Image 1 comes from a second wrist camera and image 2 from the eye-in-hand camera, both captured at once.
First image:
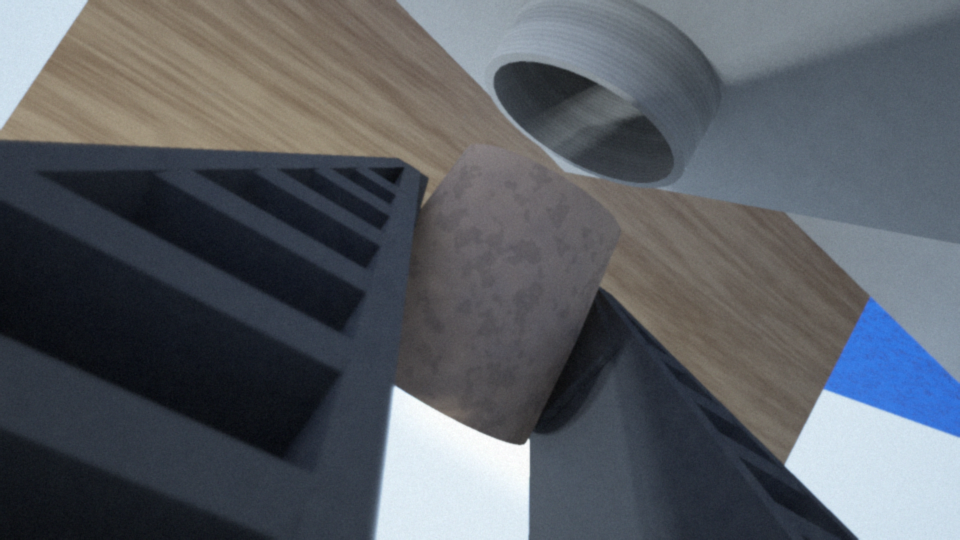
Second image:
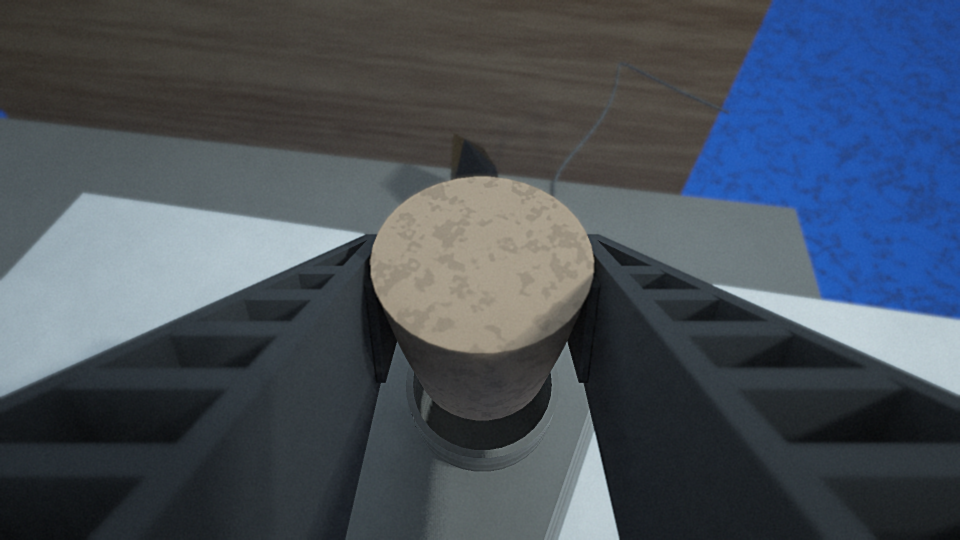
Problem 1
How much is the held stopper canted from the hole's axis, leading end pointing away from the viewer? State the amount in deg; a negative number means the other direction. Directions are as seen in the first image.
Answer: 0

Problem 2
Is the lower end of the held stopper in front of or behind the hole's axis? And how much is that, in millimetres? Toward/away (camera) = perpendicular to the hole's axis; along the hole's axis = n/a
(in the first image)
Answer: 0.0 mm
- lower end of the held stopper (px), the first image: (541, 194)
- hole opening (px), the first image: (579, 128)
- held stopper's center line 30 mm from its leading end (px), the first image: (434, 381)
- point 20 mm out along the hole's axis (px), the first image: (510, 248)
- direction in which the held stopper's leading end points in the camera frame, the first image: [0.50, -0.86, 0.08]
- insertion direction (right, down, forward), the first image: [0.50, -0.86, 0.08]
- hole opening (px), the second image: (482, 379)
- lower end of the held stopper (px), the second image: (482, 355)
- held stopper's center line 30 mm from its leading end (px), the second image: (482, 255)
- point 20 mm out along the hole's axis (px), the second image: (482, 332)
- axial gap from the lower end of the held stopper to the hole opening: 11.1 mm
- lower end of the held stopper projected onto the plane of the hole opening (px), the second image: (482, 379)
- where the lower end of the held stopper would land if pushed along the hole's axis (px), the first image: (579, 128)
